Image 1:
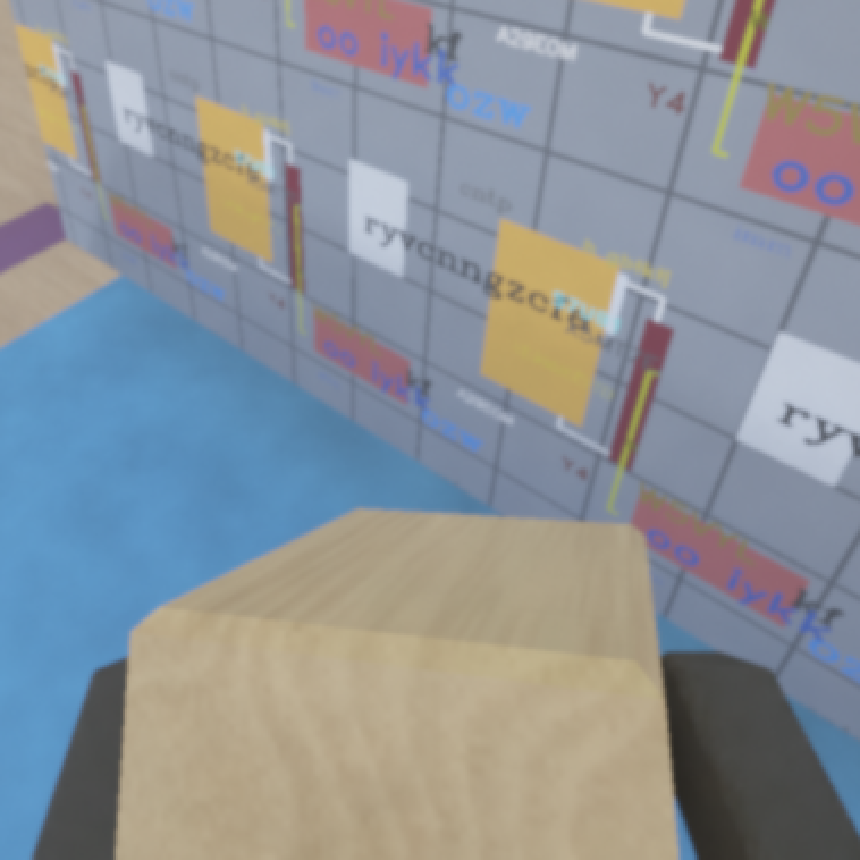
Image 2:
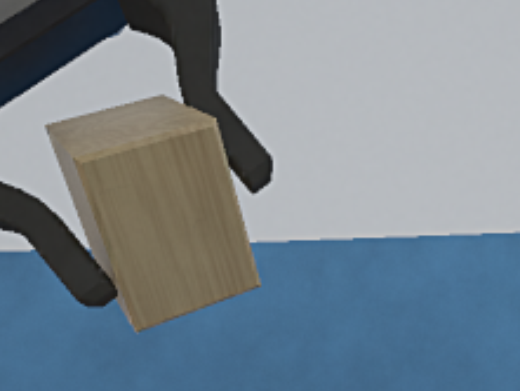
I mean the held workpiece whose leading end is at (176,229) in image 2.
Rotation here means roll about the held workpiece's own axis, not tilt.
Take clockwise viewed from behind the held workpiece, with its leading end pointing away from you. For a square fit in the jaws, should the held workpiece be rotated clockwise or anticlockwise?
Clockwise

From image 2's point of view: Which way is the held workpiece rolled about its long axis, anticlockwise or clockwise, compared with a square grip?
Clockwise

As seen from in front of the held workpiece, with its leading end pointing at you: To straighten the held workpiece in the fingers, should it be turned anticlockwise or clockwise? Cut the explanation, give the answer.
Anticlockwise
